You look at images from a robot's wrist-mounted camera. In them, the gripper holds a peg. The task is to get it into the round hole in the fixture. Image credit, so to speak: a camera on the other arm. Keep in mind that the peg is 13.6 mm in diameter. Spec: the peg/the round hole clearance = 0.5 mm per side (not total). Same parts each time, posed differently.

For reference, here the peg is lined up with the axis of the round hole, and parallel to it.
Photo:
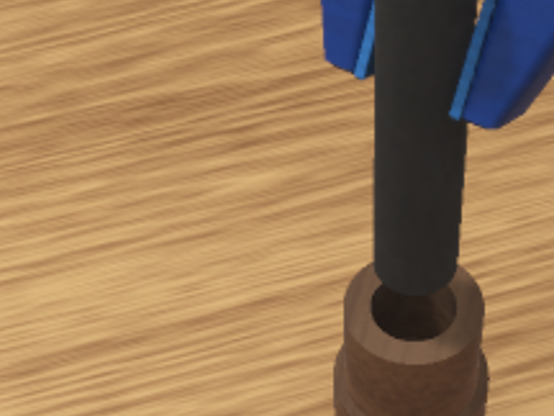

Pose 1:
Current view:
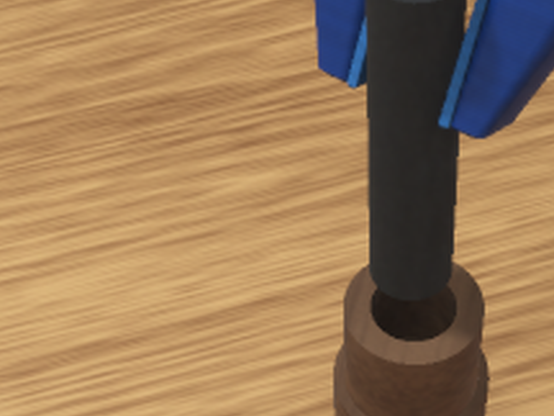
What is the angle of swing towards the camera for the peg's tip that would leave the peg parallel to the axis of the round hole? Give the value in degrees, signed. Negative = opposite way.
-1
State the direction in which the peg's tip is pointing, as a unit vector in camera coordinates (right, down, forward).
[0.05, 0.58, 0.81]
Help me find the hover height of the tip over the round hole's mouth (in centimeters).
0.73

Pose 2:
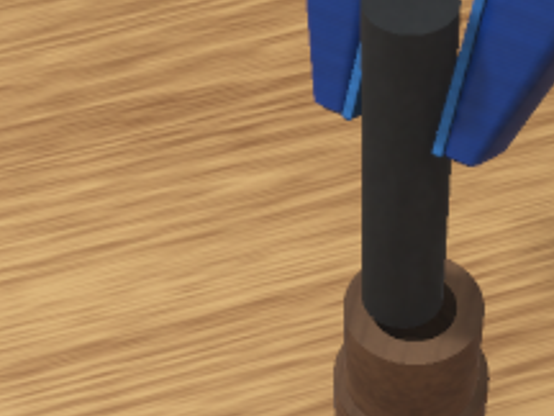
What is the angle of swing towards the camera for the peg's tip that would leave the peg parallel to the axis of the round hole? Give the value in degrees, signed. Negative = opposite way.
-2
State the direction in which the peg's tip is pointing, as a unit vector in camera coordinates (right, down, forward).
[0.04, 0.61, 0.80]
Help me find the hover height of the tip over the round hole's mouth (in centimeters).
0.11

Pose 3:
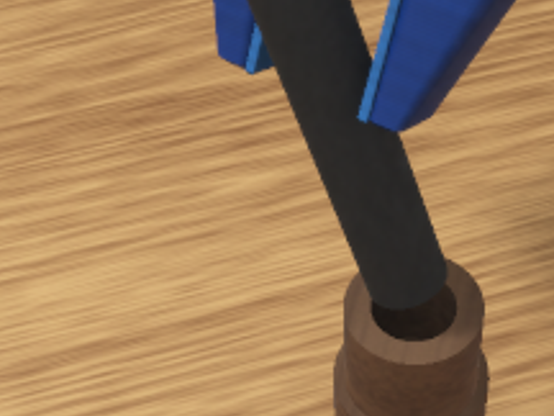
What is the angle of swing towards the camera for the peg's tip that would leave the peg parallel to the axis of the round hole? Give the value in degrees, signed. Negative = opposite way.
-9
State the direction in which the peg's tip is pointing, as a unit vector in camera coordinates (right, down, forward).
[0.32, 0.67, 0.67]
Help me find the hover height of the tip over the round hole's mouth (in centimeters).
0.59

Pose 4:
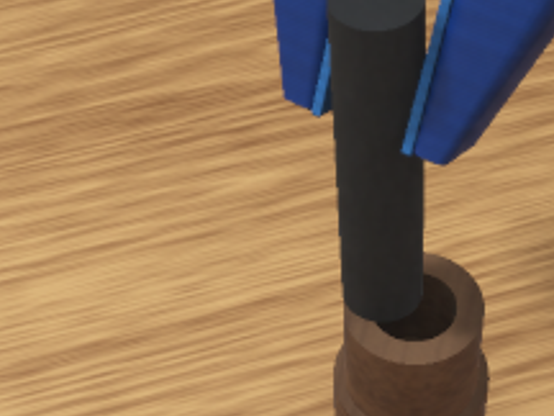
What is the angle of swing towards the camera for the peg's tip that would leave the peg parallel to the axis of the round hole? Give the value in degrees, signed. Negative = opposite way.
-2
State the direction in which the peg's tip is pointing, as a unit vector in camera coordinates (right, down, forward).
[0.06, 0.60, 0.80]
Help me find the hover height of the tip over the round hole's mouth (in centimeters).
0.04

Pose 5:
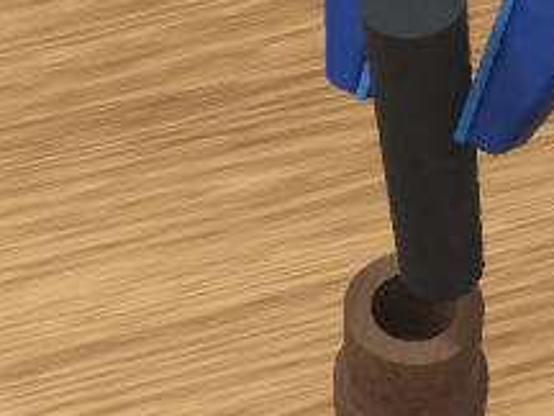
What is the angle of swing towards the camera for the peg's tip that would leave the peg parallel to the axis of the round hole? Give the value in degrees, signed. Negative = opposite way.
6
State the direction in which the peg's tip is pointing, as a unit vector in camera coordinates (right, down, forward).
[0.14, 0.49, 0.86]
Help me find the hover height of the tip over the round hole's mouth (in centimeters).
1.29
